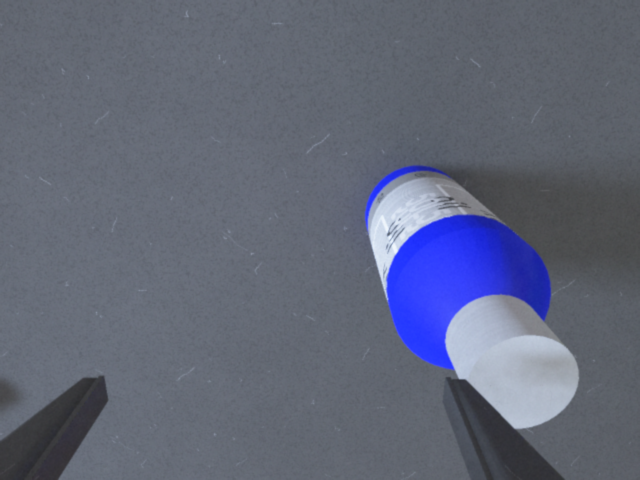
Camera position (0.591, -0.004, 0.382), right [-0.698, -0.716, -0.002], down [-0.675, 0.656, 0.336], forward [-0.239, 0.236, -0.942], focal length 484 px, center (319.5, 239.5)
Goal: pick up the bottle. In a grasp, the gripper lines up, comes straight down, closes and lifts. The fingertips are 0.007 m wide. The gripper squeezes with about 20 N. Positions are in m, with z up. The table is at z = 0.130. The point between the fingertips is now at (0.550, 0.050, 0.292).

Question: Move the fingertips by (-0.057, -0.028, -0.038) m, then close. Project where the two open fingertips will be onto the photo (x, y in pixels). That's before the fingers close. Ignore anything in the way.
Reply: (360, 369) and (601, 370)

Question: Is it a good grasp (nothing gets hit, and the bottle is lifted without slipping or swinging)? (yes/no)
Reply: no

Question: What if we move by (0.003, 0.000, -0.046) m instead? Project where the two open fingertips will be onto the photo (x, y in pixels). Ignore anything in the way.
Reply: (161, 289) and (402, 290)

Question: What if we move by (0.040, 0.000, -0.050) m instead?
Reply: (70, 203) and (319, 204)
